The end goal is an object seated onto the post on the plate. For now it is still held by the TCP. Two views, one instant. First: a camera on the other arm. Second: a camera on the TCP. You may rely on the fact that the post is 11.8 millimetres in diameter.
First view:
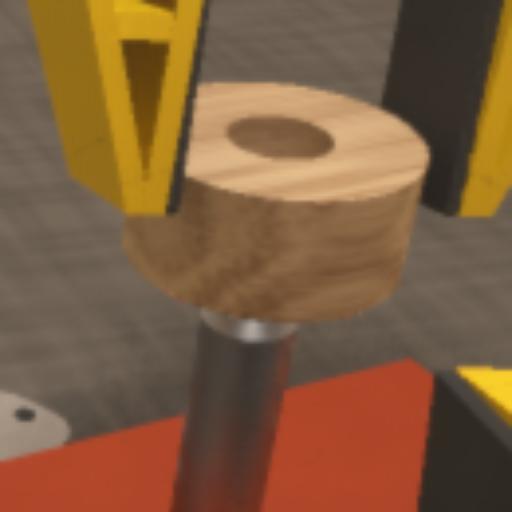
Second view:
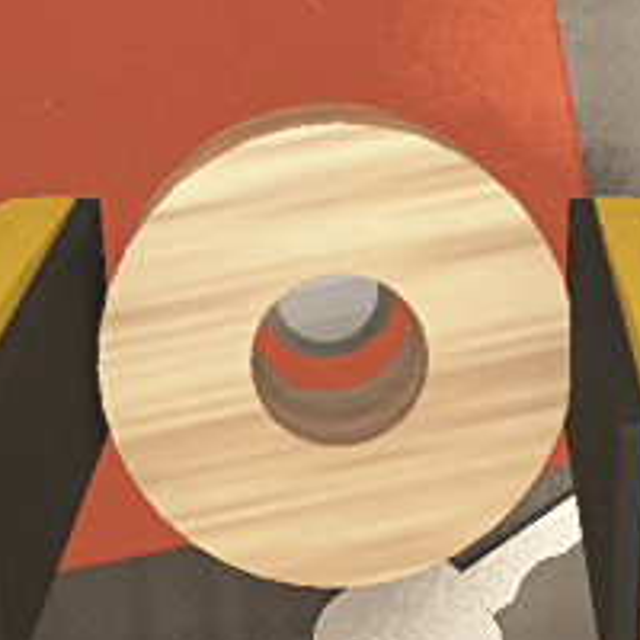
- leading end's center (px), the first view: (259, 253)
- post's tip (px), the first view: (251, 304)
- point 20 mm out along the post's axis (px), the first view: (277, 154)
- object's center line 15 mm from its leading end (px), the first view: (279, 137)
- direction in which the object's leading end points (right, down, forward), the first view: [-0.03, 0.83, 0.55]
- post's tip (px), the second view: (326, 292)
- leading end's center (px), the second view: (329, 313)
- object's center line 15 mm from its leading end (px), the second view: (339, 360)
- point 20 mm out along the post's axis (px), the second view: (339, 351)
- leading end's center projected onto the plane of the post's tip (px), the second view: (325, 295)
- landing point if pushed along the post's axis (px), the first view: (250, 303)

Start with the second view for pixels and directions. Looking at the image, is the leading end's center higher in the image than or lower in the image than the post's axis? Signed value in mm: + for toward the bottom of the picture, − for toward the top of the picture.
0.2

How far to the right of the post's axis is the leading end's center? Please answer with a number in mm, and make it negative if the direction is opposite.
-0.1

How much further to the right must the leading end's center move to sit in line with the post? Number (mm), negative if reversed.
0.1

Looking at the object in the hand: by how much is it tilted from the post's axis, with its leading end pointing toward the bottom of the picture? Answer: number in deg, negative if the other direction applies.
0
